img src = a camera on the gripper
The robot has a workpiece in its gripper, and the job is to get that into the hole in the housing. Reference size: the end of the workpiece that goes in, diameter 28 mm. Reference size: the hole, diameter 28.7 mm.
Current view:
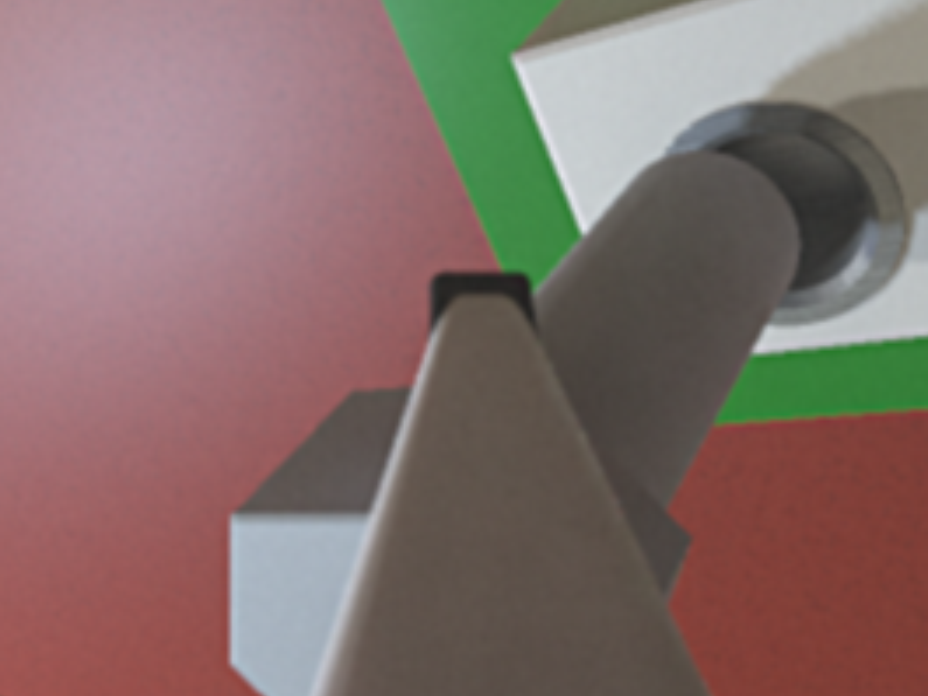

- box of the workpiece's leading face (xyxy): [626, 155, 792, 311]
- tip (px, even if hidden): (706, 236)

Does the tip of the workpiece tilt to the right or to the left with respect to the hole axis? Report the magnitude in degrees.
4° right

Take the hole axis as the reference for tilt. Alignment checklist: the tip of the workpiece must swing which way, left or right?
left

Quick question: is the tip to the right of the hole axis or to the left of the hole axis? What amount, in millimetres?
7.7 mm left

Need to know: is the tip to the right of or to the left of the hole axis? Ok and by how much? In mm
7.7 mm left
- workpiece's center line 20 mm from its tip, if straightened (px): (668, 310)
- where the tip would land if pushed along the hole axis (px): (728, 193)
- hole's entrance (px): (769, 222)

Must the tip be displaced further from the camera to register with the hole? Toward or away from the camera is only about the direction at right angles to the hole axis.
yes

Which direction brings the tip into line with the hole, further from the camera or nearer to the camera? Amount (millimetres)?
1.9 mm further

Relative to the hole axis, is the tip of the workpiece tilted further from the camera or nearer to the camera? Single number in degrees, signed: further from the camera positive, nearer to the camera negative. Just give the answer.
4
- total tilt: 5°
